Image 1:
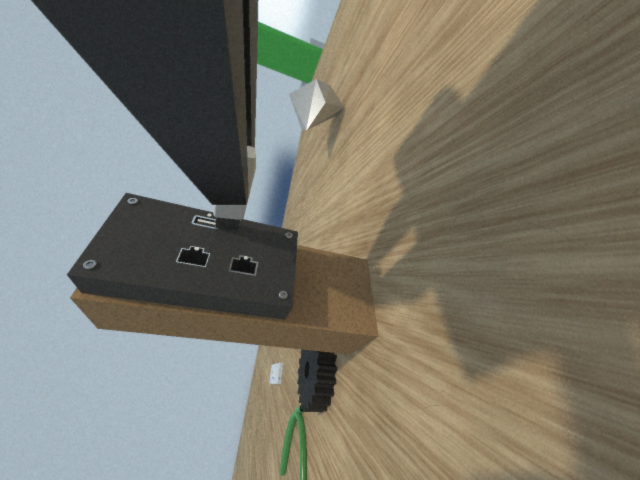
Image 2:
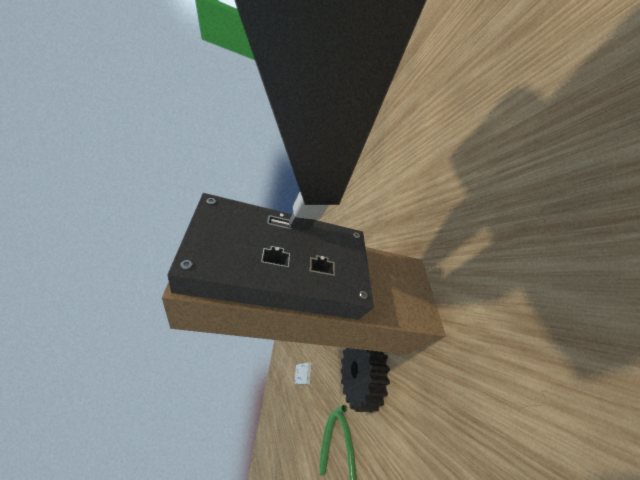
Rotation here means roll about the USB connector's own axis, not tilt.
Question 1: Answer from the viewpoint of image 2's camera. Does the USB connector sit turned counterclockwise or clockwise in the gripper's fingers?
Counterclockwise
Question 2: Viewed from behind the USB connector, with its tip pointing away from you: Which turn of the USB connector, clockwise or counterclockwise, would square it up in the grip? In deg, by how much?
Clockwise, 11°
